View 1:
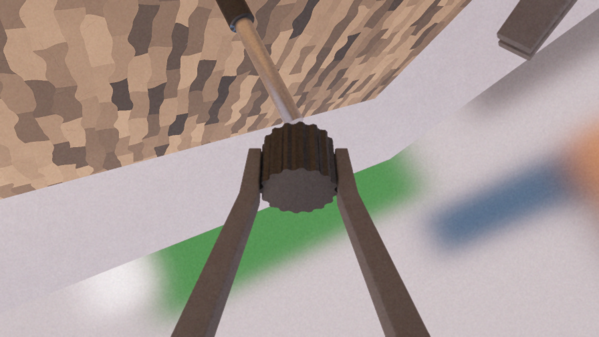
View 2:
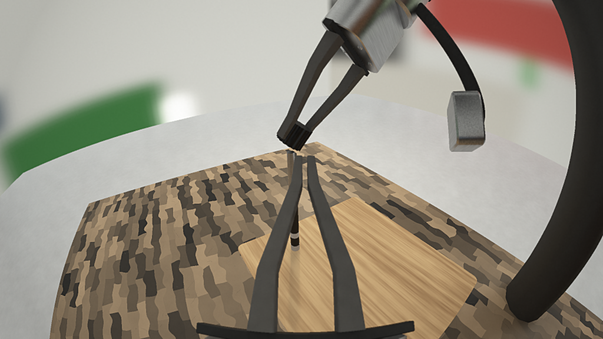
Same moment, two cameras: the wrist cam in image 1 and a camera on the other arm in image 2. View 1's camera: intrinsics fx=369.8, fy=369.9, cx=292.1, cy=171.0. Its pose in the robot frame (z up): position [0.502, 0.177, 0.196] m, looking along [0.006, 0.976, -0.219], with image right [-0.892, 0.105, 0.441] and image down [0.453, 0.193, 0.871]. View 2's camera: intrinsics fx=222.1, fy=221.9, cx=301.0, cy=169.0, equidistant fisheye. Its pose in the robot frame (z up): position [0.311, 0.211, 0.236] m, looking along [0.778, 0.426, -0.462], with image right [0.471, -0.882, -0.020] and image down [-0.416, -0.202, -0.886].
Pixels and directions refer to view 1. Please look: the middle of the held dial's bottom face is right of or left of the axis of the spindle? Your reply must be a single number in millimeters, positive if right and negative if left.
-3.4
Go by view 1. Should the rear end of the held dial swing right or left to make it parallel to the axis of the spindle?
Right
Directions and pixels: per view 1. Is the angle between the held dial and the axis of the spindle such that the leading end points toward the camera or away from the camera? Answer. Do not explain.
Away
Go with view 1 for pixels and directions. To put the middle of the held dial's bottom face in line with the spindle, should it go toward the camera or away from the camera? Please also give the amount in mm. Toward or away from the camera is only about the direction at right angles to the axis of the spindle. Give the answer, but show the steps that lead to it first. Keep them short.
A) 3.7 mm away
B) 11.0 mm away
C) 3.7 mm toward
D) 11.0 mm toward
View 1: leading end at [297, 147], spindle at [294, 123]
View 2: leading end at [288, 142], spindle at [290, 152]
Let g be the gap along the axis, d the offset away from view 1's camera, and s the offset to the right in view 1
s ≈ -3.4 mm
In view 1 it looks 9.4 mm out along the axis: 0.95 g + 0.33 d = 9.4
In view 2 it looks -1.6 mm across the axis (right is positive): -0.88 d - 0.48 s = -1.6
Solving: g = 8.6 mm, d = 3.7 mm
Answer: C
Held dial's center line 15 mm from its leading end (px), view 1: [298, 175]
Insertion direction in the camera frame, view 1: [-0.44, -0.87, 0.22]
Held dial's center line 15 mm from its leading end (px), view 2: [296, 131]
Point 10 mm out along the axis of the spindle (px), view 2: [290, 143]
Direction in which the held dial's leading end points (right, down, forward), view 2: [-0.55, 0.78, 0.30]
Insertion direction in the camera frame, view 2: [0.02, 0.89, 0.46]
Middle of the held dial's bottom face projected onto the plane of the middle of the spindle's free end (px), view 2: [288, 150]
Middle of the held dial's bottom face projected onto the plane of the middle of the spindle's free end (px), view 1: [288, 129]
